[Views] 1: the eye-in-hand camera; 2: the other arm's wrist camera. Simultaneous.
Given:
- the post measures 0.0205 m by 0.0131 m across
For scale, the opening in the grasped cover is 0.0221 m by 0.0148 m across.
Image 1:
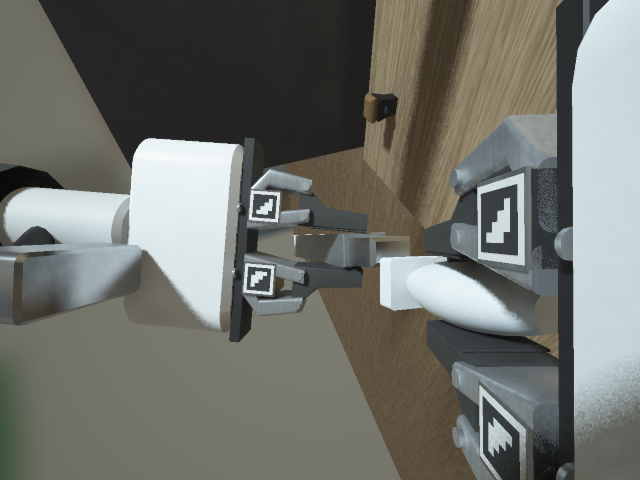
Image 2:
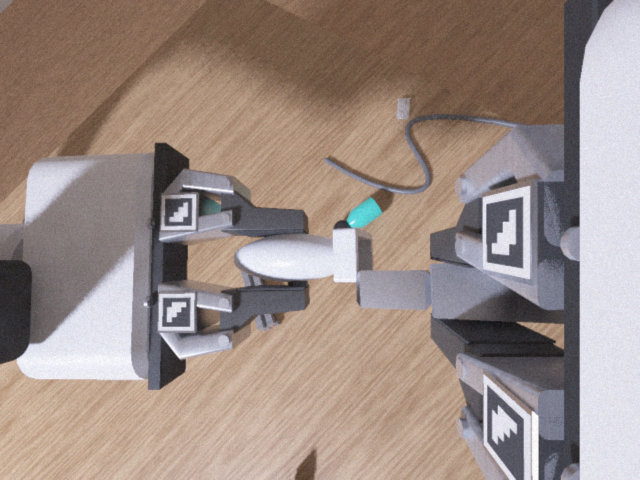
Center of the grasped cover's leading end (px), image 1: [407, 280]
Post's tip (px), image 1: [393, 251]
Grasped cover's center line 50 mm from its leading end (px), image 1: [508, 302]
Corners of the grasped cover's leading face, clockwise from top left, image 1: [379, 257], [433, 255], [434, 300], [379, 306]
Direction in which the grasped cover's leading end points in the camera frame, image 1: [-0.31, -0.01, 0.95]
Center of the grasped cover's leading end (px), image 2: [365, 255]
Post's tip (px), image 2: [362, 287]
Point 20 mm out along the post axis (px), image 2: [315, 287]
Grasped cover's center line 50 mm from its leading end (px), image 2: [263, 258]
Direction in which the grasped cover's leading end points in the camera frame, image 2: [0.92, -0.05, -0.39]
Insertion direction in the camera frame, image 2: [0.92, -0.05, -0.39]
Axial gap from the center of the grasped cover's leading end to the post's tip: 0 mm
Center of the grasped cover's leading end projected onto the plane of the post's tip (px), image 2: [365, 255]
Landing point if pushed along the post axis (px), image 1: [407, 280]

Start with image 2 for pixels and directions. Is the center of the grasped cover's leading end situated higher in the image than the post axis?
Yes

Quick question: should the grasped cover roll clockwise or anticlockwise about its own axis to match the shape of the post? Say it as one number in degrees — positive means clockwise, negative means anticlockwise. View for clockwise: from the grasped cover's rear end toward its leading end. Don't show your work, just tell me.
-1

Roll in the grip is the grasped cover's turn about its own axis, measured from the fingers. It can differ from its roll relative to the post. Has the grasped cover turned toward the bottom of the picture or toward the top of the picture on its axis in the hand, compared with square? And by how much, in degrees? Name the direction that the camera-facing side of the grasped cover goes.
0 deg

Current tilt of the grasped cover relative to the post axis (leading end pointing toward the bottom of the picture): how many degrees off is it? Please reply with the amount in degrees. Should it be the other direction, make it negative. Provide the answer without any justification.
0

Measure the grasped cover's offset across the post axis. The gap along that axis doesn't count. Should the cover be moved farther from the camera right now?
No

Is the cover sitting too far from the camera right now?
Yes

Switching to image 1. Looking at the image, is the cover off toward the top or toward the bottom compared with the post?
It's off toward the bottom of the image.

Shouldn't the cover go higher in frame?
Yes

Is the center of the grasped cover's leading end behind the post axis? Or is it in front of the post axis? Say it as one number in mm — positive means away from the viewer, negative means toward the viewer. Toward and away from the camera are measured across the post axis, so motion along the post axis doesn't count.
9

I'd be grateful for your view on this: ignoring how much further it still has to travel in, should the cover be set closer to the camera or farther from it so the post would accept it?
closer
